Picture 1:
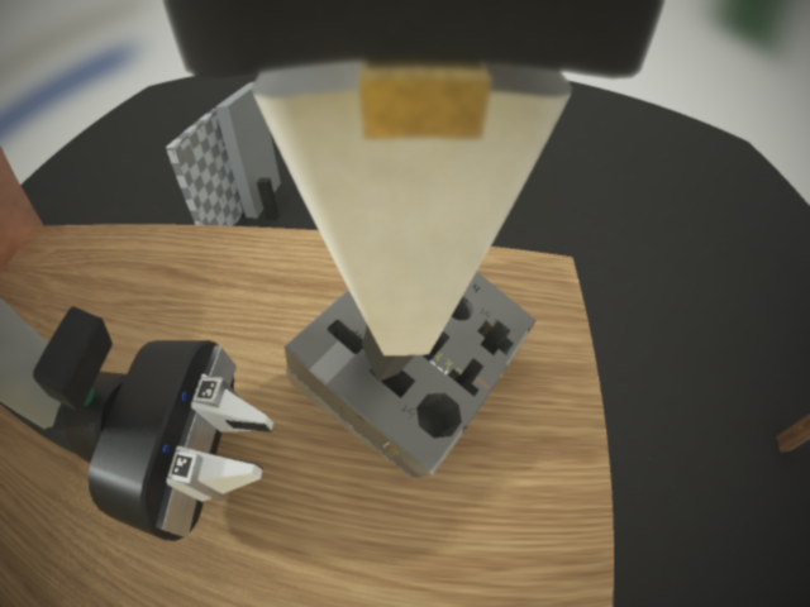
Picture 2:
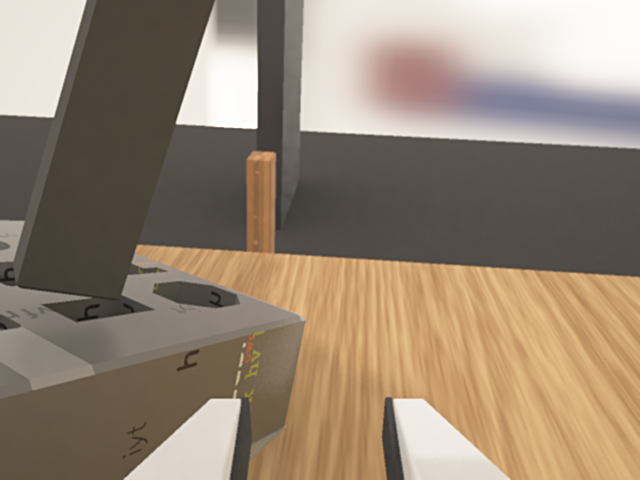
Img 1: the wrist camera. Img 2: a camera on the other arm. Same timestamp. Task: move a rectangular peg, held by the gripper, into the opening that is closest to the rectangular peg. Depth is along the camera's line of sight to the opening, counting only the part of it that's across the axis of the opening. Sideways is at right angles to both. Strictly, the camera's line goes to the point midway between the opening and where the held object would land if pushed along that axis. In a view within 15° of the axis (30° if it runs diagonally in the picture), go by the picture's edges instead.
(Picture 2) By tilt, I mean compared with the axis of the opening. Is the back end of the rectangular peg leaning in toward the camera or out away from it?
toward
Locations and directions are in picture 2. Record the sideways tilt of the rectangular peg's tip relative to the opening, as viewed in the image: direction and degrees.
Left, 8°
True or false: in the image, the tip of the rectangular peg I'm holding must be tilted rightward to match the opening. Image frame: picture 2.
True
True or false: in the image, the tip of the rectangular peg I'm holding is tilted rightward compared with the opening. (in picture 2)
False
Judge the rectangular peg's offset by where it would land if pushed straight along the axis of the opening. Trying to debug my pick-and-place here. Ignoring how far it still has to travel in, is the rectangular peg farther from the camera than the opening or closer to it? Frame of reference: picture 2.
Closer
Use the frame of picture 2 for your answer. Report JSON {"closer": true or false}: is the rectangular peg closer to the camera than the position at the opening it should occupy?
{"closer": true}
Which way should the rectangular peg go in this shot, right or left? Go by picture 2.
It should go right.
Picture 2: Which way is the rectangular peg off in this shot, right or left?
It's off to the left.
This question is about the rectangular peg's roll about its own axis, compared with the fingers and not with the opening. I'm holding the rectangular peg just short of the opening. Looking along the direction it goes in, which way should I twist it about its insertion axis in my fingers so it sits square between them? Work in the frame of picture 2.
Clockwise
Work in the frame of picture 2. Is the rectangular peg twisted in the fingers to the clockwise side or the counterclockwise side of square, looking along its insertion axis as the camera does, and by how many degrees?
the counterclockwise side, 24 degrees
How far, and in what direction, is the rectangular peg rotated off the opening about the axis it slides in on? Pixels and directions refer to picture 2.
26 degrees clockwise
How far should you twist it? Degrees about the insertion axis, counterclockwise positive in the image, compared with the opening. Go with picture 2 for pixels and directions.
+26
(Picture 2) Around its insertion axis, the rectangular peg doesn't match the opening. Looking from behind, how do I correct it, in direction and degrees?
Counter-clockwise by 26°
